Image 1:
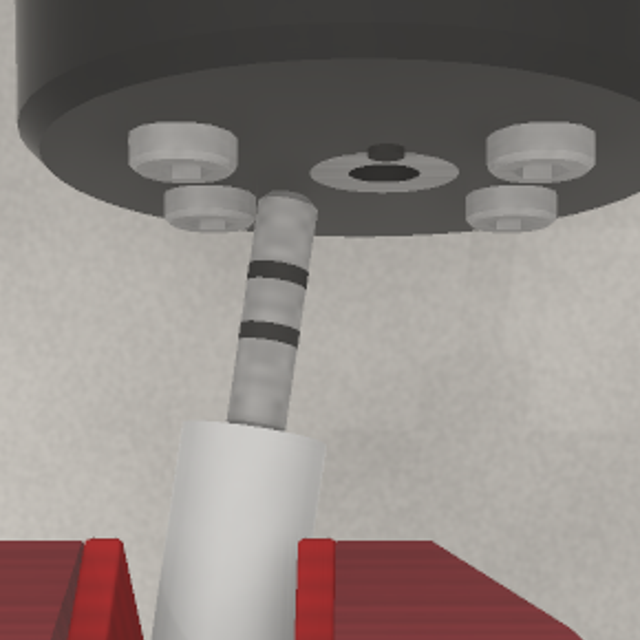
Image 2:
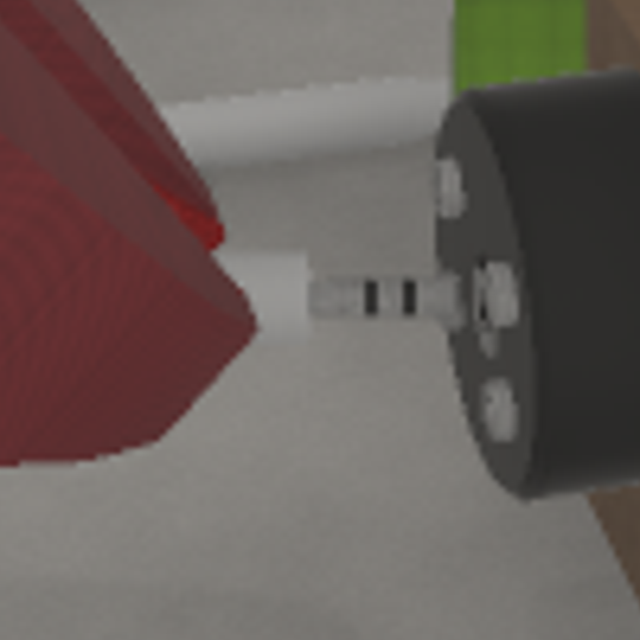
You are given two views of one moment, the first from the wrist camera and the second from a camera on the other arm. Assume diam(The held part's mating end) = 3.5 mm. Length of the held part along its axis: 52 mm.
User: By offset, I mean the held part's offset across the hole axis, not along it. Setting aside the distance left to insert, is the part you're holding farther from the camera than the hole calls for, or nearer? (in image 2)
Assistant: Farther
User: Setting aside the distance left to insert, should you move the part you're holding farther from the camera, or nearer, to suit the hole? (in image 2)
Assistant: Nearer
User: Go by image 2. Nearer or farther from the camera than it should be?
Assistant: farther
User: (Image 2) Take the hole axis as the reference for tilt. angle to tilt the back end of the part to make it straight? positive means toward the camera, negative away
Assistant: +5°
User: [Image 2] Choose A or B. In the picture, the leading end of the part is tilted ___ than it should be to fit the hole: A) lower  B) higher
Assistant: A
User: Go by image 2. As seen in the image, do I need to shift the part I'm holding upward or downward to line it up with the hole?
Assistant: downward
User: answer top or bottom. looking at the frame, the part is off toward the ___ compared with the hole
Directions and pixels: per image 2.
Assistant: top
